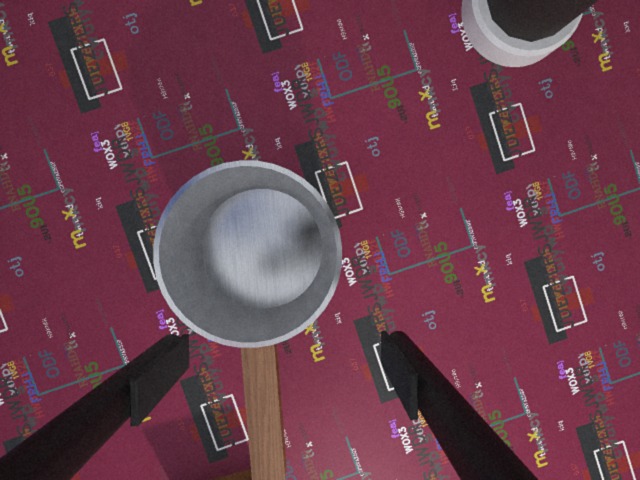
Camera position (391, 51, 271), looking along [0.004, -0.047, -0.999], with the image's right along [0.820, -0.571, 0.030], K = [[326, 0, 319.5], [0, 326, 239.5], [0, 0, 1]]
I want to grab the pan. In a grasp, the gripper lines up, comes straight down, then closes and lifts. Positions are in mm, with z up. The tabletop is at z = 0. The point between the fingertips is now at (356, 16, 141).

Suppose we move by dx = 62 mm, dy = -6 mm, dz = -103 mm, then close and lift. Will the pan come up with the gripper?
Yes
